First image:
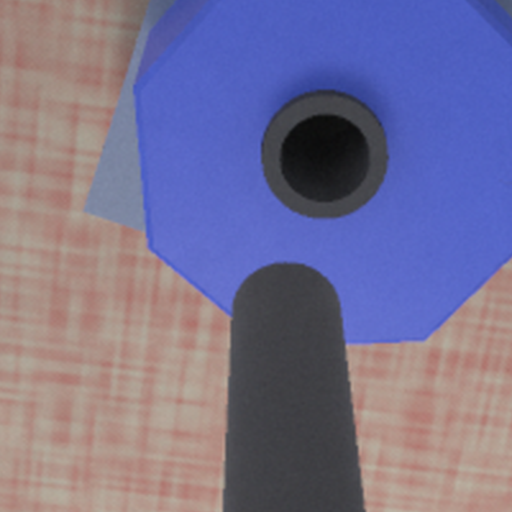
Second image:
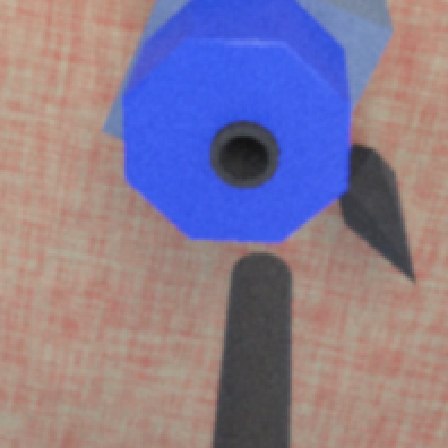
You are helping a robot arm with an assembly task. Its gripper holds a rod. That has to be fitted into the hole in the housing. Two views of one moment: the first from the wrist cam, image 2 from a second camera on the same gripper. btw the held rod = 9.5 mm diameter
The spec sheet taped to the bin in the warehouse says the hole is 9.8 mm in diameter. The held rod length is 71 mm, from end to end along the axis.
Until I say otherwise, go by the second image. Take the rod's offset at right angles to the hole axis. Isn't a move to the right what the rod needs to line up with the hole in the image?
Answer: No

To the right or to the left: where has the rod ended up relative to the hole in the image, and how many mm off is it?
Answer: To the right, 4.7 mm

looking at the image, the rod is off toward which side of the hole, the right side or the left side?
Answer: the right side

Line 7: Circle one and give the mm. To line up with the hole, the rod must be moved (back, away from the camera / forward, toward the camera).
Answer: Back, away from the camera, 2.2 mm

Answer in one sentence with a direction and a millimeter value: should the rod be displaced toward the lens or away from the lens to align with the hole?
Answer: It should be displaced 2.2 mm away from the lens.

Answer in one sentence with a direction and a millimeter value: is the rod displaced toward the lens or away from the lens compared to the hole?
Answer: It is displaced 2.2 mm toward the lens.
